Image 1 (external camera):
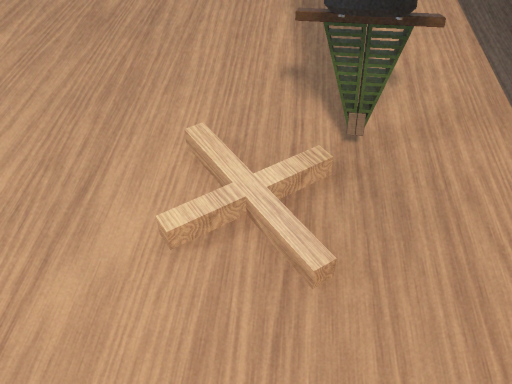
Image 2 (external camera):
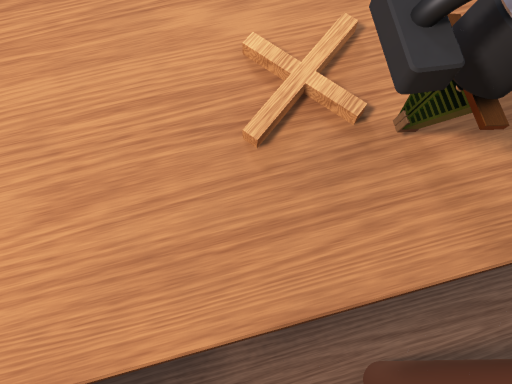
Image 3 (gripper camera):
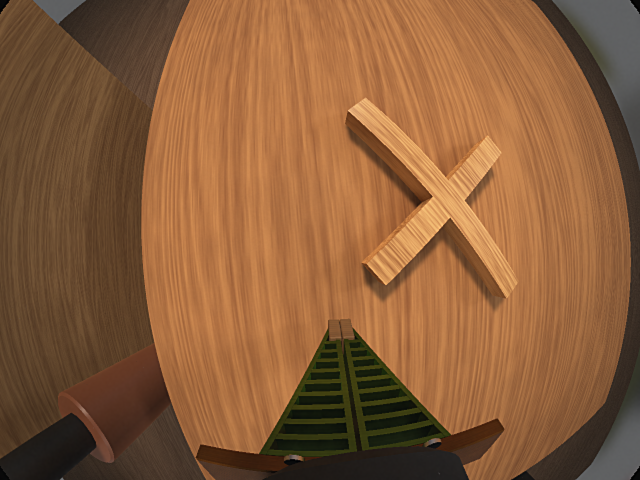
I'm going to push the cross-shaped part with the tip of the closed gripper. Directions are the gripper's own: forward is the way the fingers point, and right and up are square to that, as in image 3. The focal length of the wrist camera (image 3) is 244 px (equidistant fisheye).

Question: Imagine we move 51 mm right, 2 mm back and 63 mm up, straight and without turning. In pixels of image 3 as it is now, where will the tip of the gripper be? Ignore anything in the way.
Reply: [445, 215]

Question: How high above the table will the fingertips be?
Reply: 31 mm

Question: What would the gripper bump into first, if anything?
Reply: Nothing
